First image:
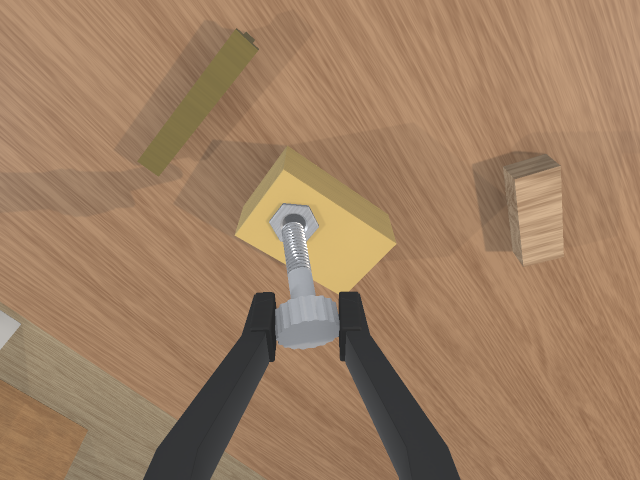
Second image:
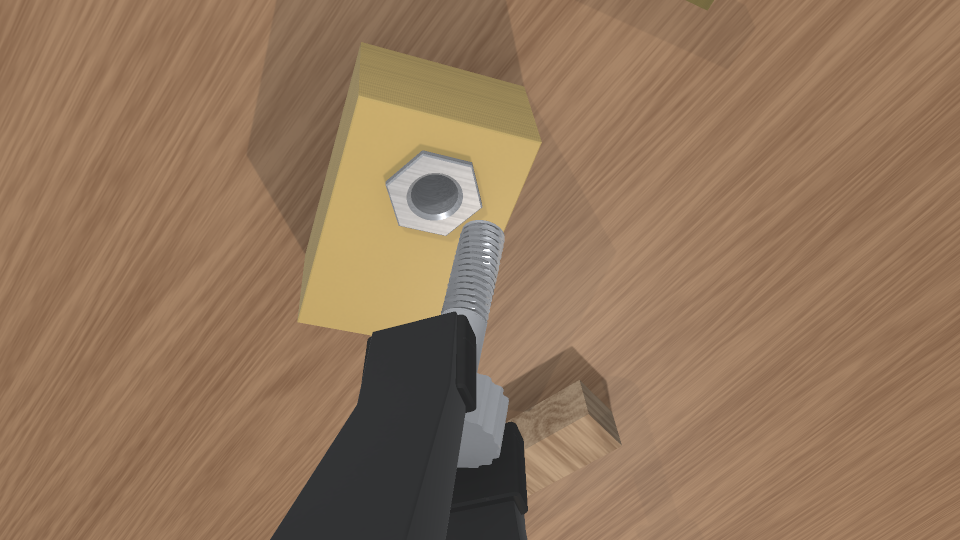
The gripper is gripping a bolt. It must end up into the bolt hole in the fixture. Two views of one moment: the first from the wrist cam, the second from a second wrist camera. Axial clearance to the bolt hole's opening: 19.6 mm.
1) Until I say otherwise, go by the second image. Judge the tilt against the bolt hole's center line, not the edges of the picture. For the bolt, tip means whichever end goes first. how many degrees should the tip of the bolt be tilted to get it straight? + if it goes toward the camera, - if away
-13°
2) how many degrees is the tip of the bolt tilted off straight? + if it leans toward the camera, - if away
+13°
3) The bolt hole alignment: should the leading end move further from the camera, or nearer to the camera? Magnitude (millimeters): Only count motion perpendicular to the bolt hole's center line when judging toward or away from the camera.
Further, 2 mm
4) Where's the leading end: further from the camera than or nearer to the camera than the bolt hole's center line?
Nearer
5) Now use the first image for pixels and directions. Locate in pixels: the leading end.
(292, 228)
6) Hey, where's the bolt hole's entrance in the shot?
(294, 225)
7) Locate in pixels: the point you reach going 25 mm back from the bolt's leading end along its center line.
(300, 276)
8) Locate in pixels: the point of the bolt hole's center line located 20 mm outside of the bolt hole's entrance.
(292, 248)
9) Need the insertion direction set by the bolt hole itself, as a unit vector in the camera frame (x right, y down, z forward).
[-0.01, -0.55, 0.84]
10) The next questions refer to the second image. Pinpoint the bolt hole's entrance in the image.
(434, 197)
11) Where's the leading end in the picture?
(483, 233)
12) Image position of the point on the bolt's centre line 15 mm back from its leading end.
(471, 287)
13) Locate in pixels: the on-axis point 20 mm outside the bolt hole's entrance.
(439, 246)
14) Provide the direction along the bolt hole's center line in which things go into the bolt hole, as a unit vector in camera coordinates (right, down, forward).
[-0.09, -0.60, 0.79]
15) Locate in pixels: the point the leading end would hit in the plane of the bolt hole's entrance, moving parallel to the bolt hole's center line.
(475, 186)
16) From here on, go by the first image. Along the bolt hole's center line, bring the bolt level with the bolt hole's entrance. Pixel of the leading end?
(294, 206)
